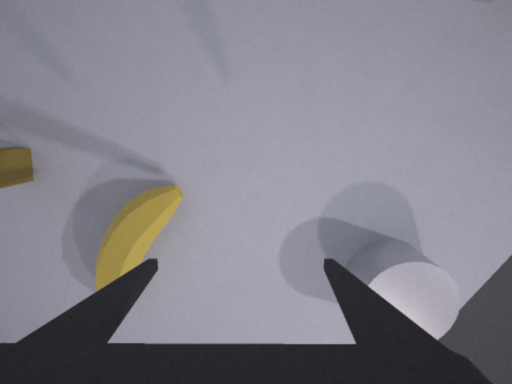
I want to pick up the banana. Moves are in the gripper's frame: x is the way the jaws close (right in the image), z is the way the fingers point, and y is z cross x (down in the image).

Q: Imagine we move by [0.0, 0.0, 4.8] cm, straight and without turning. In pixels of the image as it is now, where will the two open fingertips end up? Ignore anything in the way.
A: [182, 230] and [308, 230]

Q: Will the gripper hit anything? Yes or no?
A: No
